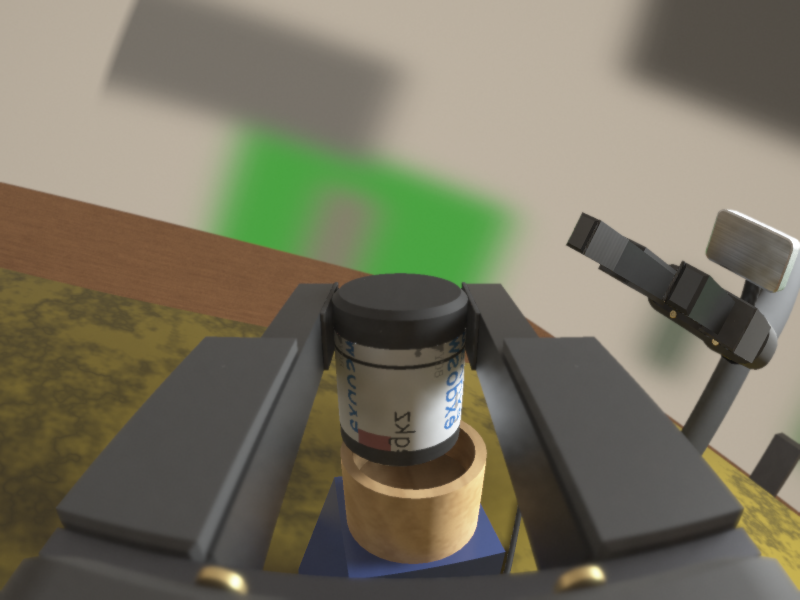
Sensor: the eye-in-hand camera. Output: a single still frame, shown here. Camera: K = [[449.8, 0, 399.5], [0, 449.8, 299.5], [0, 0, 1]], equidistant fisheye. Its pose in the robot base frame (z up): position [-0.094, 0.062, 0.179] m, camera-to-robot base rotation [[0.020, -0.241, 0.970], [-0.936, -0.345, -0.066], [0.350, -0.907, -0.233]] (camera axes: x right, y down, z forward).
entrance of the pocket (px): [413, 448]
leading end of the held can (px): [399, 433]
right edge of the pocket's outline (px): [474, 447]
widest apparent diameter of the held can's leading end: 105 px
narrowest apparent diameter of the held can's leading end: 61 px
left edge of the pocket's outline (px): [352, 447]
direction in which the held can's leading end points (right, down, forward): [0.00, 0.95, 0.32]
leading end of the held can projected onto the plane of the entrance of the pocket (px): [399, 438]
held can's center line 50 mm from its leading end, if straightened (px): [399, 291]

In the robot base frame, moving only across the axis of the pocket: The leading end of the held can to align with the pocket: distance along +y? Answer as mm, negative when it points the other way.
-4.5

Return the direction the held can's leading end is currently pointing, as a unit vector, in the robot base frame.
[0.08, -0.35, -0.93]

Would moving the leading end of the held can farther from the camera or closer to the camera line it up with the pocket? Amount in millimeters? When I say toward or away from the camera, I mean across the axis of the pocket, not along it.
closer, 5.6 mm

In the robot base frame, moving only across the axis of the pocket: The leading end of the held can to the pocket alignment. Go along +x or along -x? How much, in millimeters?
-x, 5.6 mm

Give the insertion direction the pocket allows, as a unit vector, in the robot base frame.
[0.08, -0.35, -0.93]
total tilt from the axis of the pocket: 0°
